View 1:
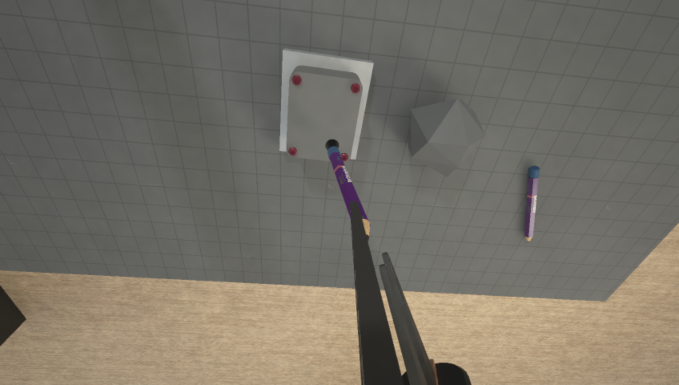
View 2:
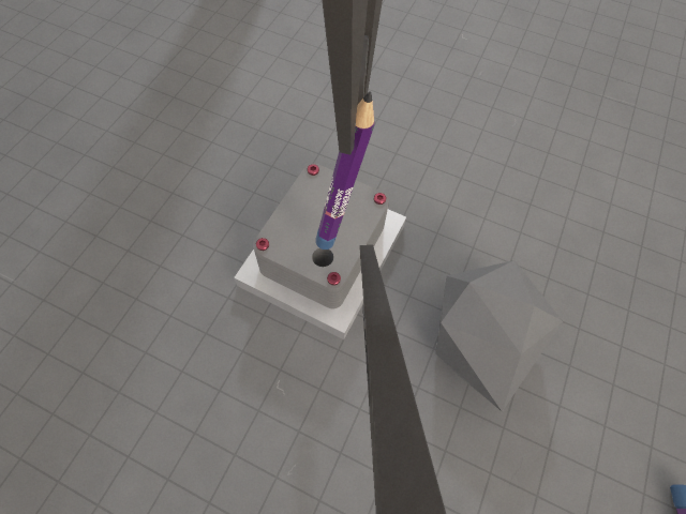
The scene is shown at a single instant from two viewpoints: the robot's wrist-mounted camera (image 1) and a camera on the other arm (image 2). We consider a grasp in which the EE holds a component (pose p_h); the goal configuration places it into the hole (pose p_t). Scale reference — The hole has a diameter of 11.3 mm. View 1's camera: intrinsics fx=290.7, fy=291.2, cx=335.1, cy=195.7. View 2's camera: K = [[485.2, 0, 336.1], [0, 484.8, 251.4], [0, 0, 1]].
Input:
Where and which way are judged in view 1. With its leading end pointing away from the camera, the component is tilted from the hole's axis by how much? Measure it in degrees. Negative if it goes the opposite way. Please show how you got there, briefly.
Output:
Leading end at (333, 151)
50 mm back along its center line: (345, 184)
If it were straight, that would be at (334, 185)
The difference has a component of 0.3 px toward the camera
At about 1.4 px/mm, that's 0.3 / 1.4 = 0.2 mm
Its rear end leans asin(0.2 / 50) = 0° that way
=> 0
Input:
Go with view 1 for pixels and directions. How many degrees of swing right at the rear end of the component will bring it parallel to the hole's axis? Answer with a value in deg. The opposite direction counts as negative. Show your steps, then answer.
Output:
Leading end at (333, 151)
50 mm back along its center line: (345, 184)
If it were straight, that would be at (334, 185)
The difference has a component of 11.8 px right
At about 1.62 px/mm, that's 11.8 / 1.62 = 7.3 mm
Its rear end leans asin(7.3 / 50) = 8° that way, so its leading end points left
=> -8
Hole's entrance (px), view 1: (332, 145)
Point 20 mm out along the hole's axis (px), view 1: (332, 156)
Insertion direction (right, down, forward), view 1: [-0.02, -0.54, 0.84]
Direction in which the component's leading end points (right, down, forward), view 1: [-0.16, -0.53, 0.83]
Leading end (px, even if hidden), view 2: (324, 242)
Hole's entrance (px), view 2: (322, 257)
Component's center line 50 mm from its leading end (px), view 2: (341, 187)
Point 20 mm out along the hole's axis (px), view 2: (322, 238)
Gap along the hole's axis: 14.4 mm
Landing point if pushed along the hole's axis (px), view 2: (324, 255)
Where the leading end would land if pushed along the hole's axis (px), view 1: (332, 144)
